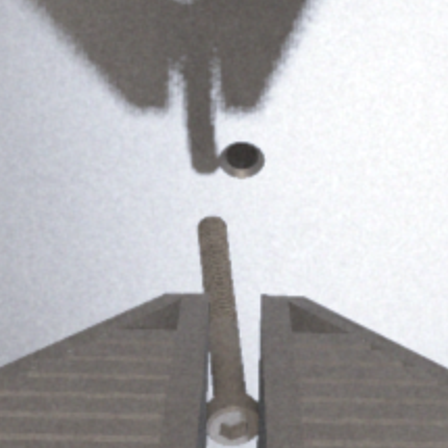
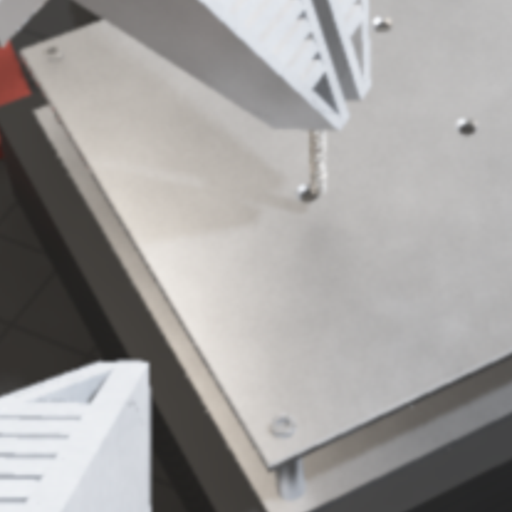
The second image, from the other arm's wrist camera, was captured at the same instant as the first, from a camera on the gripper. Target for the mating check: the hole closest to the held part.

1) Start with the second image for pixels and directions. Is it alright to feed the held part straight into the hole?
Not yet. Swing the held part's rear end 3° to the left and 5° nearer to the camera, pivoting on its leading end. Move the held part 2.0 mm to the left and 4.5 mm further from the camera. Then slide it straight in.
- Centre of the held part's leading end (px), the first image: (211, 226)
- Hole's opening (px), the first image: (241, 160)
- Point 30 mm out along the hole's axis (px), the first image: (237, 374)
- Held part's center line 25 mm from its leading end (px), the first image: (231, 411)
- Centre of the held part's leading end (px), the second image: (318, 189)
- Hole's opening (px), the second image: (308, 193)
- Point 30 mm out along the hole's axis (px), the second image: (296, 75)
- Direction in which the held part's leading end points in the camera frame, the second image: [-0.01, 0.78, 0.62]
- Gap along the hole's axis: 5.5 mm
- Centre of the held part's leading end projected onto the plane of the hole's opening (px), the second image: (320, 209)
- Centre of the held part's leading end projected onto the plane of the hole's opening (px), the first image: (213, 191)
